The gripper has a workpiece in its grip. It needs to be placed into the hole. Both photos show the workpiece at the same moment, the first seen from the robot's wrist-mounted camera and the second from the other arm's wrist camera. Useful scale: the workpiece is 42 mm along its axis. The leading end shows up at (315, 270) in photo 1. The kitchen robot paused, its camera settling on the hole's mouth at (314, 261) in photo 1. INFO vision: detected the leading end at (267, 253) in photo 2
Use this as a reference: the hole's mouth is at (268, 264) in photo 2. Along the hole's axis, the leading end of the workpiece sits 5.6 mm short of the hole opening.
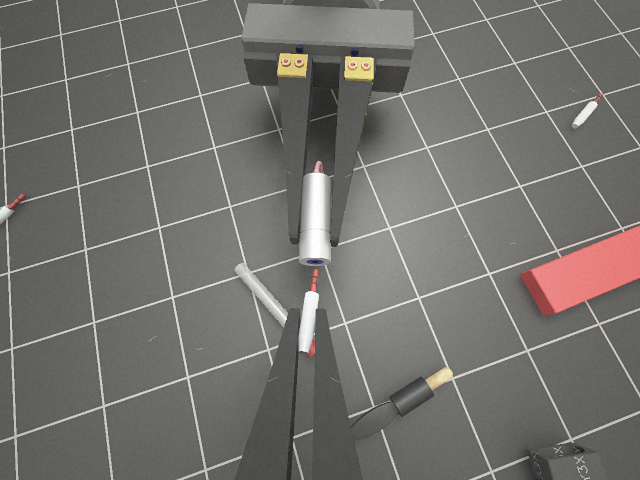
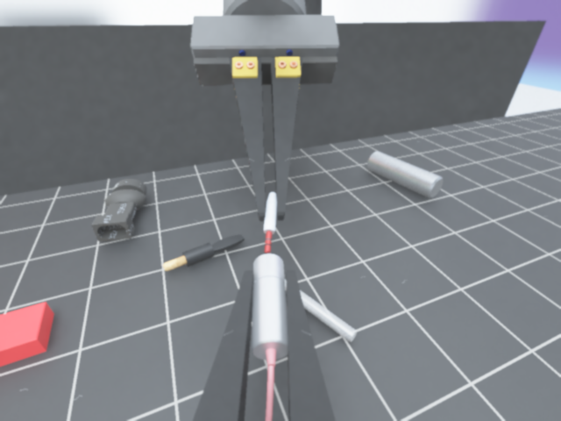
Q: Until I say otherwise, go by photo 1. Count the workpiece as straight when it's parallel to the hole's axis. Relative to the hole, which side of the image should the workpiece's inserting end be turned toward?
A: Left
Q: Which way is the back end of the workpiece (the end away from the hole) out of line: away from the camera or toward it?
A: Toward it
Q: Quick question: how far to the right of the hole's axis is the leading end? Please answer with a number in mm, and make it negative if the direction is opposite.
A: 0
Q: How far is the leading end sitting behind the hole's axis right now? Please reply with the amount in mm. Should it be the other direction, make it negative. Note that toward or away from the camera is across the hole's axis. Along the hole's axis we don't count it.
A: -3
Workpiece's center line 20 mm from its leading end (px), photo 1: (310, 306)
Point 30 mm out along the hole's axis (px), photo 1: (314, 320)
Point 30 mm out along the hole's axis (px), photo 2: (267, 229)
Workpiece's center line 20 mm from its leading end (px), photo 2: (270, 223)
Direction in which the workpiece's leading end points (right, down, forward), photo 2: [-0.06, 0.81, -0.58]
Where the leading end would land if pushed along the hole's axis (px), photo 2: (267, 260)
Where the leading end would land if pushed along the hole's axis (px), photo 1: (315, 260)
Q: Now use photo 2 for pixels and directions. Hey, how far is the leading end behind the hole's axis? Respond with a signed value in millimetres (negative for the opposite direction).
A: -3
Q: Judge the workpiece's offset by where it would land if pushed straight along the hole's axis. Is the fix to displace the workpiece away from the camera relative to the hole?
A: Yes
